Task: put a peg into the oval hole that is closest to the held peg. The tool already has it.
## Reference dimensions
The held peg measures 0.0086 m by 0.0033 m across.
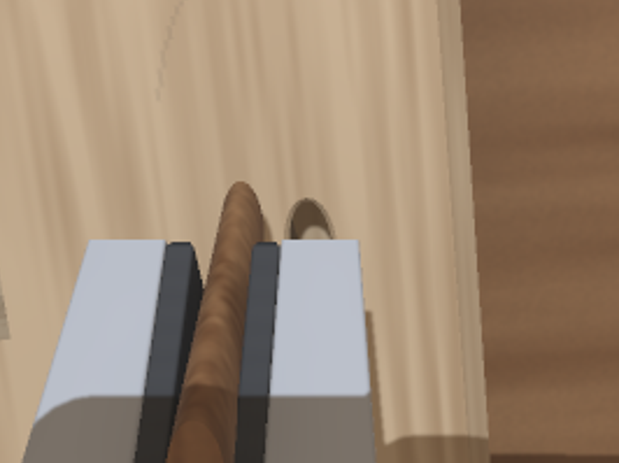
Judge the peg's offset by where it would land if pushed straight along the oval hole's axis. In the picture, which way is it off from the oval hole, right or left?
left
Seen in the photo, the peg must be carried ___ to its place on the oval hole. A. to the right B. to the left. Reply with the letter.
A
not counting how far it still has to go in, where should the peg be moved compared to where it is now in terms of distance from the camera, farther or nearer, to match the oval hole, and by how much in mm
farther, 4.5 mm
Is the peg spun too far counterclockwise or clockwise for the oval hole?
Clockwise
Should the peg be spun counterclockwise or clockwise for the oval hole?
Counterclockwise
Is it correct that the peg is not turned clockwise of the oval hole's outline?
No
